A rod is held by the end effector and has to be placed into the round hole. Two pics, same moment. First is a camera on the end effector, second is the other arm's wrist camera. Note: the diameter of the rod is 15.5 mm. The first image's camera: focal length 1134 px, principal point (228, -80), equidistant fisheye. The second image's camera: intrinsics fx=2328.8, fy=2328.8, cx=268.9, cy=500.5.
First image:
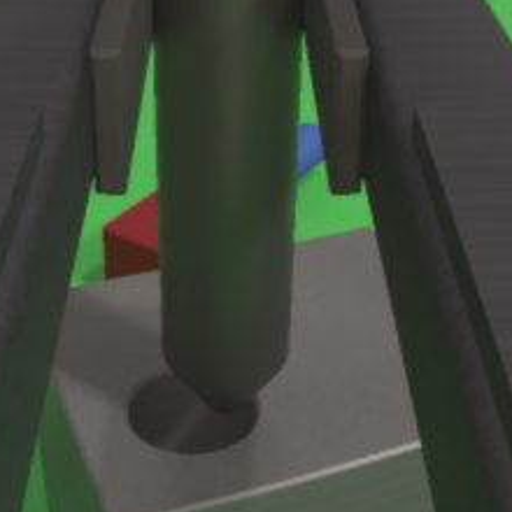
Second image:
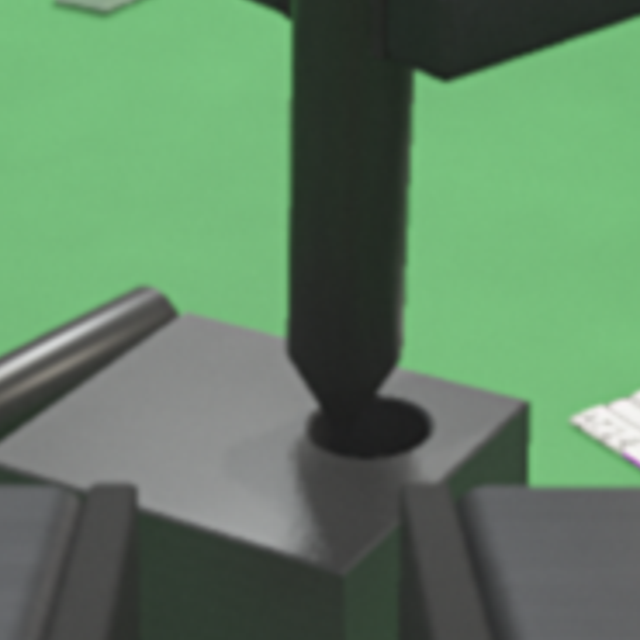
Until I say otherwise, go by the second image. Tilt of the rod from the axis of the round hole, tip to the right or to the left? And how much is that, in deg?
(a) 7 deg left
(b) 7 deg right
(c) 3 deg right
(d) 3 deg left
d

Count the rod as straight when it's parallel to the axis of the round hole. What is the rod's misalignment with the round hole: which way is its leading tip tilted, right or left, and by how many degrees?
Left, 3 degrees

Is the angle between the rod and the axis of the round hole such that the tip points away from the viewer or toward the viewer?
toward

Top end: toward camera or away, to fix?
toward

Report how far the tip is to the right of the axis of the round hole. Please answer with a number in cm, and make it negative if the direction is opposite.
-0.35

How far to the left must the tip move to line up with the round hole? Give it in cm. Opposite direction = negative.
-0.35

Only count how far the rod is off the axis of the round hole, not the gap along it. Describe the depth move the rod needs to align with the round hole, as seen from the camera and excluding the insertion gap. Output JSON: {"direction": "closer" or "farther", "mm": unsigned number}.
{"direction": "closer", "mm": 2.6}

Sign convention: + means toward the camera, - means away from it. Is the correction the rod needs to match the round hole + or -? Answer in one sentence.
The correction is +.

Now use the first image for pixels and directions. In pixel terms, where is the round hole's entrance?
(191, 408)

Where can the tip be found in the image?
(225, 400)

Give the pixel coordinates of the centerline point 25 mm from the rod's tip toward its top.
(226, 247)

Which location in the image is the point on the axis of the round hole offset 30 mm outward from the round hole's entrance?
(187, 210)

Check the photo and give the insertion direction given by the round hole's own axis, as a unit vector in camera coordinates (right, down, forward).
[0.00, 0.96, 0.29]

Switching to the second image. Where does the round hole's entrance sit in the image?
(369, 426)

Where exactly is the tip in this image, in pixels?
(342, 415)

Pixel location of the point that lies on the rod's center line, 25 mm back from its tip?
(347, 241)

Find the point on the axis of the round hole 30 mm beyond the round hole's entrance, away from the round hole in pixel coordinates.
(365, 219)

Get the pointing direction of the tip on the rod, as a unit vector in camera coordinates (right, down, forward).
[-0.01, 0.88, 0.48]

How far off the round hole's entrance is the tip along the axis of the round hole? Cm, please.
0.03 cm

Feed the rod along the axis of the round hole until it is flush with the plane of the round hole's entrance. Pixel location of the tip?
(342, 417)

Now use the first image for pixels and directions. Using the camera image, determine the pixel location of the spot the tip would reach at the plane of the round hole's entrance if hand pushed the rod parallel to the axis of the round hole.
(225, 402)

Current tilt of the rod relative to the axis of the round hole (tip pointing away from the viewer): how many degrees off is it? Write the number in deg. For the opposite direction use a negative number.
4
